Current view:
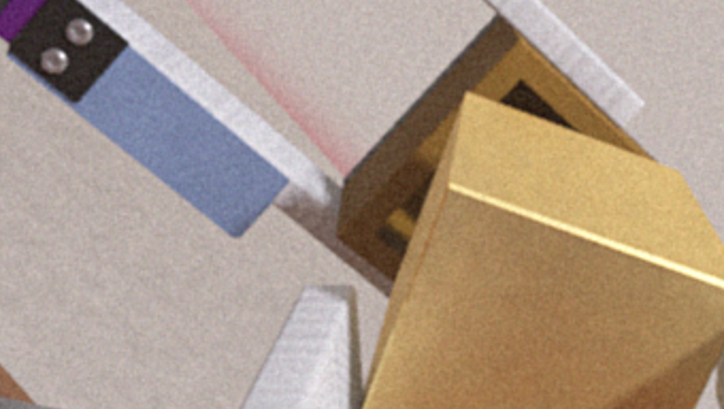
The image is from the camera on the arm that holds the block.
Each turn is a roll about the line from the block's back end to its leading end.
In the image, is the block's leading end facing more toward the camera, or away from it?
away

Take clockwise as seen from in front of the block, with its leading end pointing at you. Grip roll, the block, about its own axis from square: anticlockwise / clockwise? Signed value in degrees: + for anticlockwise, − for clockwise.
22
